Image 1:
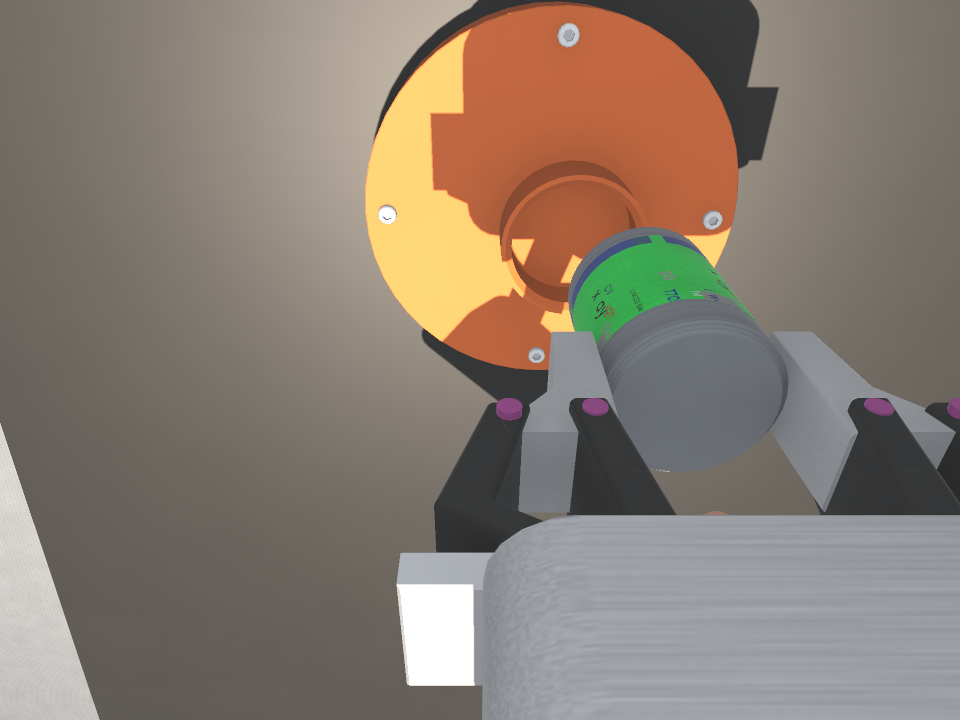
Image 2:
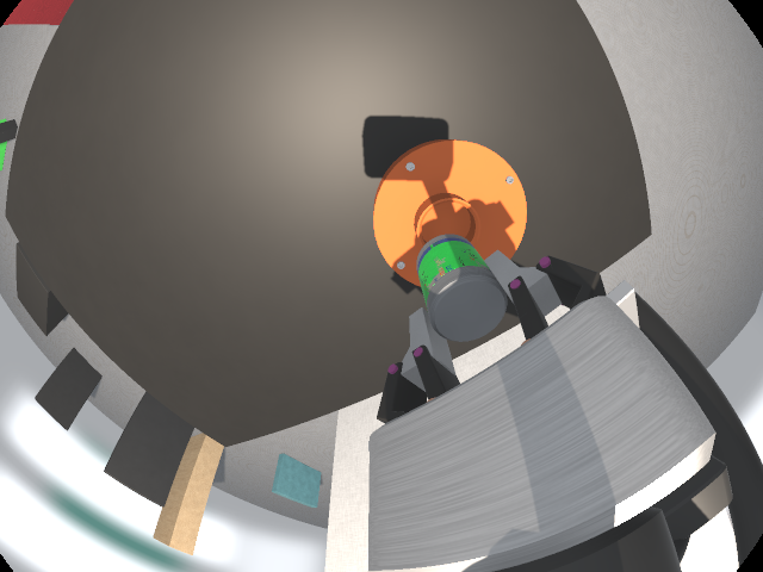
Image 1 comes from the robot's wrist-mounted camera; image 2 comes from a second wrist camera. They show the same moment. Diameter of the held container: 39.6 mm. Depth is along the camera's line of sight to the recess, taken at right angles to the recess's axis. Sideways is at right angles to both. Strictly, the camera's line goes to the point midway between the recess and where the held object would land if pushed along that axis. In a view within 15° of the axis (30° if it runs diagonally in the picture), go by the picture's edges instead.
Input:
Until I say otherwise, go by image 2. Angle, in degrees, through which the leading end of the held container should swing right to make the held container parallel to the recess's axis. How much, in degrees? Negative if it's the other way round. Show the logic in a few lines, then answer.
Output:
Leading end at (446, 261)
50 mm back along its center line: (468, 307)
If it were straight, that would be at (467, 307)
The difference has a component of 0.0 px right
At about 2.02 px/mm, that's 0.0 / 2.02 = 0.0 mm
Its rear end leans asin(0.0 / 50) = 0° that way
=> 0
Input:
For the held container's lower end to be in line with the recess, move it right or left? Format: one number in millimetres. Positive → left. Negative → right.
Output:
-12.8
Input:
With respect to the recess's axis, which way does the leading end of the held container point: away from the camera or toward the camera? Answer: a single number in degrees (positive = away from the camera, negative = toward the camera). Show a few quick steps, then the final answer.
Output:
If it were straight, the held container would be seen about 30° from end-on
It's seen about 30° from end-on
Its rear end leans 30 - 30 = 0°
=> 0
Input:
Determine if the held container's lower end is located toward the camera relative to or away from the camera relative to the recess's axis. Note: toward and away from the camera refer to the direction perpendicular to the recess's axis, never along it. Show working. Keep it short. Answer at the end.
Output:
Image 2: leading end at (446, 261), recess at (449, 230)
Image 1: leading end at (637, 291), recess at (574, 249)
Let g be the gap along the axis, d the offset away from image 2's camera, and s the offset to the right in image 2
s ≈ -12.8 mm
In image 2 it looks 15.5 mm out along the axis: 0.41 g + 0.91 d + 0.07 s = 15.5
In image 1 it looks 17.2 mm out along the axis: 0.4 g - 0.78 d - 0.48 s = 17.2
Solving: g = 33.4 mm, d = 3.0 mm
=> away
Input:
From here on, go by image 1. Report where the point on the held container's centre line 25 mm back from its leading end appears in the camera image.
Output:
(658, 335)
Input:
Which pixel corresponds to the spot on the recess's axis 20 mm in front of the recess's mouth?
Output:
(583, 274)
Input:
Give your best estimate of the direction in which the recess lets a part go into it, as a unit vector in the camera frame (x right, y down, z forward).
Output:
[0.00, -0.53, 0.85]
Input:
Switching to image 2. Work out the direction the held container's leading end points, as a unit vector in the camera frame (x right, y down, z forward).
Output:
[0.00, -0.53, 0.85]
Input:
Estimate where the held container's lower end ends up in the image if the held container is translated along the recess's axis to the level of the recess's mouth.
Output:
(436, 242)
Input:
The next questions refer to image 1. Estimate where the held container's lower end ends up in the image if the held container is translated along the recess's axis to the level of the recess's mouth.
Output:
(615, 246)
